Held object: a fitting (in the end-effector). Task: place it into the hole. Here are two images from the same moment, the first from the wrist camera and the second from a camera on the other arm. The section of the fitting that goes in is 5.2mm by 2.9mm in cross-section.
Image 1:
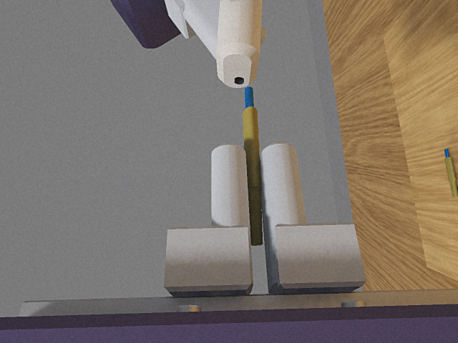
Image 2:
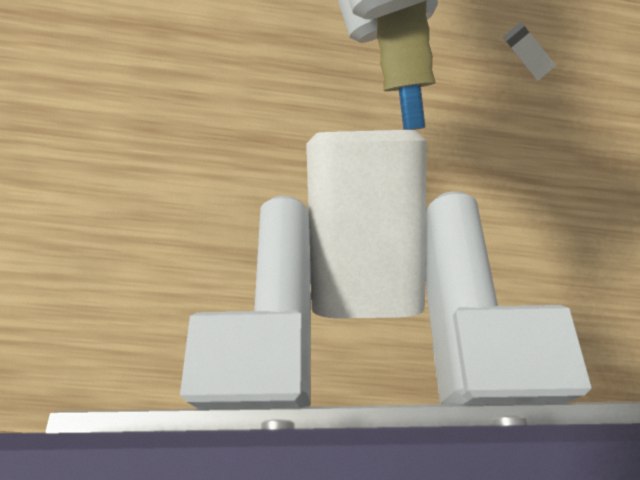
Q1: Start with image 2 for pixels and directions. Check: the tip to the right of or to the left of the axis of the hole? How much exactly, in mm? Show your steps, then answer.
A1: Tip at [414, 129], hole at [390, 131]
Gap along the axis ≈ 0.5 mm
Pushed straight in, it lands at [414, 131]
Its miss has a component of 24.2 px right
Scale that way ≈ 4.45 px/mm
Offset = 24.2 / 4.45 = 5.4 mm
Answer: 5.4 mm right
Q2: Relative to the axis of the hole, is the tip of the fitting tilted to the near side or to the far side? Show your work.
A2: Tip at [414, 129]
20 mm back along its center line: [404, 41]
If it were straight, that would be at [415, 38]
The difference has a component of 1.4 px to the far side
At about 1.02 px/mm, that's 1.4 / 1.02 = 1.4 mm
Its rear end leans asin(1.4 / 20) = 4° that way, so its tip points to the near side
Answer: Near side
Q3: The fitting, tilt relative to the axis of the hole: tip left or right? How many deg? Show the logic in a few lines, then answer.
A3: Tip at [414, 129]
20 mm back along its center line: [404, 41]
If it were straight, that would be at [415, 38]
The difference has a component of 10.9 px left
At about 4.5 px/mm, that's 10.9 / 4.5 = 2.4 mm
Its rear end leans asin(2.4 / 20) = 7° that way, so its tip points right
Answer: 7 degrees right
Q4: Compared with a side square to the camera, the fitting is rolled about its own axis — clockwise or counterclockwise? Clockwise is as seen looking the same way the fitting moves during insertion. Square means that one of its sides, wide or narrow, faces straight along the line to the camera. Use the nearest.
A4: Counterclockwise
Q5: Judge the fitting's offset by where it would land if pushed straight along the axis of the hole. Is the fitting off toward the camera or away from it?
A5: away
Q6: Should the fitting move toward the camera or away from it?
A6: toward
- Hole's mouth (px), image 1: [239, 80]
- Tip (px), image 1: [248, 90]
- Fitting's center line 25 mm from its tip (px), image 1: [252, 156]
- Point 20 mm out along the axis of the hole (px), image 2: [390, 37]
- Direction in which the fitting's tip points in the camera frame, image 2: [0.13, 0.99, 0.08]
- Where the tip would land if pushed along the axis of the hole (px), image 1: [248, 89]
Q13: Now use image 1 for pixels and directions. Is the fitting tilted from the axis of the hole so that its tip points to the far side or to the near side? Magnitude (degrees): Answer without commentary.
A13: 6 degrees to the far side
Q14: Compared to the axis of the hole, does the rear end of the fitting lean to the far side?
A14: No
